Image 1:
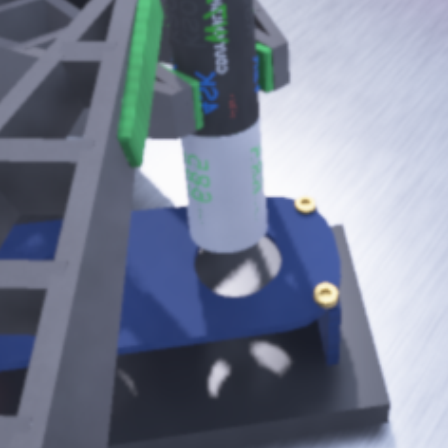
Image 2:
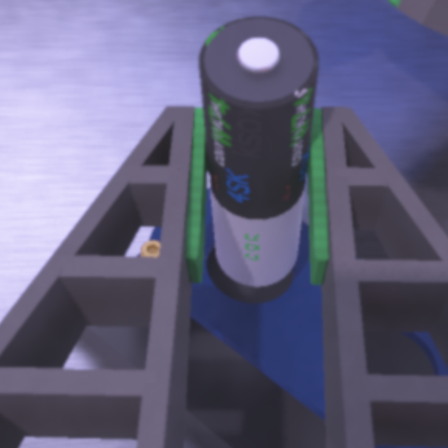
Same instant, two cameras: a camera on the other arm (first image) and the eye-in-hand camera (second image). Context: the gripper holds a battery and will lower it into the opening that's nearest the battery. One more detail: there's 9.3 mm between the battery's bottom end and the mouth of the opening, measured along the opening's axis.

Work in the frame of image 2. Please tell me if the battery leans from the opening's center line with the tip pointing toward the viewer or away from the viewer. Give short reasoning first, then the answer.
Tip at [256, 249]
50 mm back along its center line: [258, 117]
If it were straight, that would be at [297, 81]
The difference has a component of 38.6 px toward the viewer
At about 3.84 px/mm, that's 38.6 / 3.84 = 10.1 mm
Its upper end leans asin(10.1 / 50) = 12° that way, so its tip points away from the viewer
Final answer: Away

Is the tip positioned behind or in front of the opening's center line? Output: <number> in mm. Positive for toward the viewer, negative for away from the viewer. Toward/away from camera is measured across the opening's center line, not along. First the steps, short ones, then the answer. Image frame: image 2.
Image 2: tip at [256, 249], opening at [250, 264]
Image 1: tip at [228, 228], opening at [237, 258]
Let g be the gap along the axis, d the offset away from image 2's camera, and s the offset to the right in image 2
s ≈ 0.5 mm
In image 2 it looks 3.7 mm out along the axis: 0.58 g + 0.81 d = 3.7
In image 1 it looks 6.9 mm out along the axis: 0.61 g - 0.7 d - 0.37 s = 6.9
Solving: g = 9.3 mm, d = -2.1 mm
Final answer: 2.1

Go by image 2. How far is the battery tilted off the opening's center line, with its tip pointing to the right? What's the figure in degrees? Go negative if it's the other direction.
6

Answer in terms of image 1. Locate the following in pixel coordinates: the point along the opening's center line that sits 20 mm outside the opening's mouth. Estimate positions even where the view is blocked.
[233, 202]

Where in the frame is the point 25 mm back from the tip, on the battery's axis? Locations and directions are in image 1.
[221, 137]

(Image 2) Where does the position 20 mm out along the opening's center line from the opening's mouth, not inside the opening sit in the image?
[263, 211]

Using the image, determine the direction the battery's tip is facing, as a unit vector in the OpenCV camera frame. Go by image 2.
[0.02, 0.55, 0.83]

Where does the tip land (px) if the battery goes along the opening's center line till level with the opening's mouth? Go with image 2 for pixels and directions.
[251, 272]

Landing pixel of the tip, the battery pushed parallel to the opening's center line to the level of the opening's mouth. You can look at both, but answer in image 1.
[230, 253]

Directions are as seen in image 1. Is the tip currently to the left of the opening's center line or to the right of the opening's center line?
Left

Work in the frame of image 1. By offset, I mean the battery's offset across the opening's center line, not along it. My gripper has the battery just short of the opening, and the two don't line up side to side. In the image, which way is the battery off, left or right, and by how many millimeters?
Left, 1.4 mm
